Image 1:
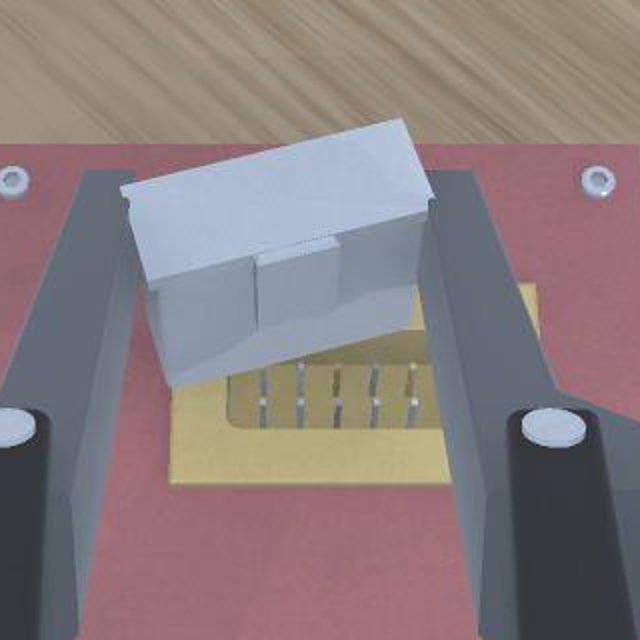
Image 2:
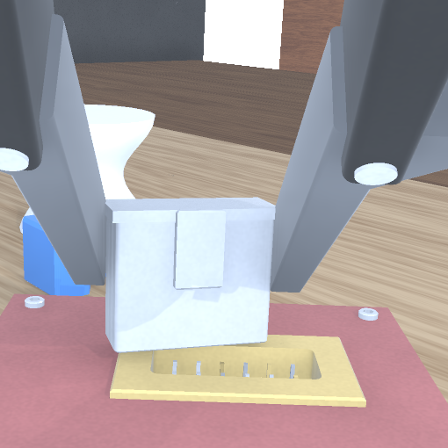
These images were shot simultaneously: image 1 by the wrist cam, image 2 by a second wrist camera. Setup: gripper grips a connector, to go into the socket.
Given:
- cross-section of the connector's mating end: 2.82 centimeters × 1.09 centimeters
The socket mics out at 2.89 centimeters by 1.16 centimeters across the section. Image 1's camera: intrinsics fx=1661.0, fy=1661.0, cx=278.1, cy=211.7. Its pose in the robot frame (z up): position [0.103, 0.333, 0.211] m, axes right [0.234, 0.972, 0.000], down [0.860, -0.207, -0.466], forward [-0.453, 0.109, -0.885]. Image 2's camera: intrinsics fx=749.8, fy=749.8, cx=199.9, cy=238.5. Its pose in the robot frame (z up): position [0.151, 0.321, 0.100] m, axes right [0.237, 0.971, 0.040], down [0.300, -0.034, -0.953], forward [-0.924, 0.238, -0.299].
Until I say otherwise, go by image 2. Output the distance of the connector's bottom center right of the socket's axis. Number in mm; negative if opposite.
-9

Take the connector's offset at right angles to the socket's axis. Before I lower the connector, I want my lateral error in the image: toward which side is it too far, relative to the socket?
The left.

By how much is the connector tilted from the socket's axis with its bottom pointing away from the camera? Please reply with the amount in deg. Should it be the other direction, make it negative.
-5

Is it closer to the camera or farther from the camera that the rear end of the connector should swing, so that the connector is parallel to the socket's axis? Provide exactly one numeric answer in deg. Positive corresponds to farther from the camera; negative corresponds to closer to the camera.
-5

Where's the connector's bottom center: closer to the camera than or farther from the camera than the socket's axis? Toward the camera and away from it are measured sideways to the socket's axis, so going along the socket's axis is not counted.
farther

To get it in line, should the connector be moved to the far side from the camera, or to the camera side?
To the camera side, 7 mm.

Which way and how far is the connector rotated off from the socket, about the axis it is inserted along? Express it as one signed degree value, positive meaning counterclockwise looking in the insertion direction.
+16°

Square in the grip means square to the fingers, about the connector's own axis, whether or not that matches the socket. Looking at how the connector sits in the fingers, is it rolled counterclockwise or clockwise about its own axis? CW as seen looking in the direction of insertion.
counterclockwise
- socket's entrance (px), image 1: [358, 378]
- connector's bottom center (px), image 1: [279, 318]
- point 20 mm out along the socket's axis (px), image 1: [366, 303]
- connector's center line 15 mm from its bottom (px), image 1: [278, 248]
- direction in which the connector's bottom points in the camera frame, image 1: [0.00, 0.54, 0.84]
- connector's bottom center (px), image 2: [185, 337]
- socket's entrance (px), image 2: [235, 360]
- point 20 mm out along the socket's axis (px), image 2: [241, 252]
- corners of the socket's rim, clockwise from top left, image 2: [153, 343], [312, 349], [323, 379], [150, 373]
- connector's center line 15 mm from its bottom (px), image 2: [188, 258]
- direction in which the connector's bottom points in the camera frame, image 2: [-0.04, 0.98, 0.22]
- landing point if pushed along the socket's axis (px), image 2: [185, 342]
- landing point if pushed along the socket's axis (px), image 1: [279, 321]

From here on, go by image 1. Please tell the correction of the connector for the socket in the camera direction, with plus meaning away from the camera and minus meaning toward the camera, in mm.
-6 mm

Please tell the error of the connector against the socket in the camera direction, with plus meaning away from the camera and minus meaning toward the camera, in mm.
+6 mm
